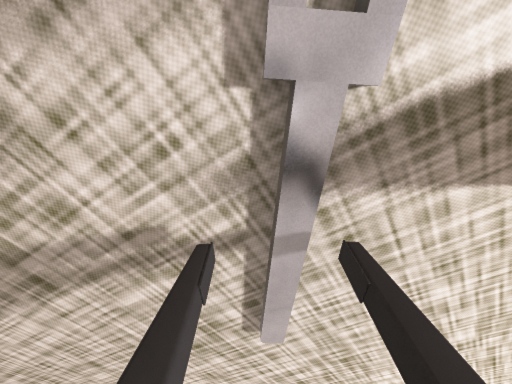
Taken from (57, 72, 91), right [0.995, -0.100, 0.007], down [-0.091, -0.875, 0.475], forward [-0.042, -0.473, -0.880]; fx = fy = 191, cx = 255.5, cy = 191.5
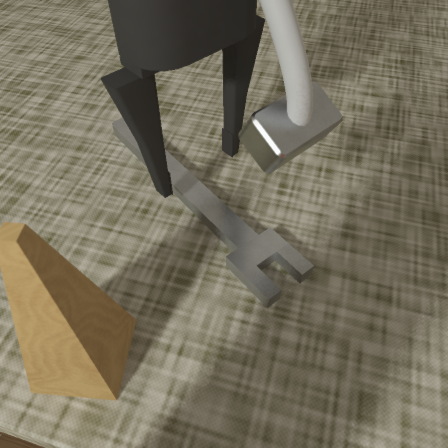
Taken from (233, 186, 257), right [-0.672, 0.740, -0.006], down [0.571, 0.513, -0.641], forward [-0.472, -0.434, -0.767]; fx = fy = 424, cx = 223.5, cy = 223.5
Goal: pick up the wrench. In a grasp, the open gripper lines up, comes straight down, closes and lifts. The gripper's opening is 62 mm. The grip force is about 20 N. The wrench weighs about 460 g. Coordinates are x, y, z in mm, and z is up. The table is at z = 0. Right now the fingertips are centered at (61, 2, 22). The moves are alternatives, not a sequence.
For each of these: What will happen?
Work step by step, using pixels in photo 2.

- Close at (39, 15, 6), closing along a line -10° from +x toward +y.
Open fingertips: (199, 196) and (257, 164)
Their height above the table: 6 mm
Way in: a finger hits the wrench at (194, 187).
Answer: A finger hits the wrench on the way in.

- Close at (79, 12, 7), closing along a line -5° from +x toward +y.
Open fingertips: (162, 223) and (222, 184)
Their height above the table: 7 mm
Way in: clear.
The fingers overlap it by 5 mm from their tips.
Width at the pads: 20 mm
Once gripped, the pads press on it head-on.
Weight: about 460 g
Center of mass: (199, 199), 1 mm horizontally from the middle of where it's gripped
The pads can hold that.
Answer: It's held firmly, and lifts cleanly.
